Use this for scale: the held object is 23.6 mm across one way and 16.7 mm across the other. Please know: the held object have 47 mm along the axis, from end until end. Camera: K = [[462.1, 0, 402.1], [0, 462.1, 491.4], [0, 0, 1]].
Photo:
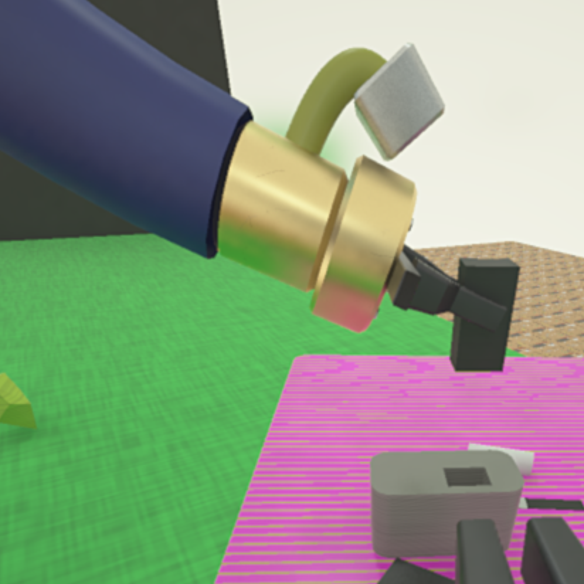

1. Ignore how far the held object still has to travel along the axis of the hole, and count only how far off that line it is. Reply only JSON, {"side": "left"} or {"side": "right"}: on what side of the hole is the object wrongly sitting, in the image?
{"side": "left"}

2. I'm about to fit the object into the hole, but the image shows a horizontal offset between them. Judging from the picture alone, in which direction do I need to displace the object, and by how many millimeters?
Right, 4 mm.
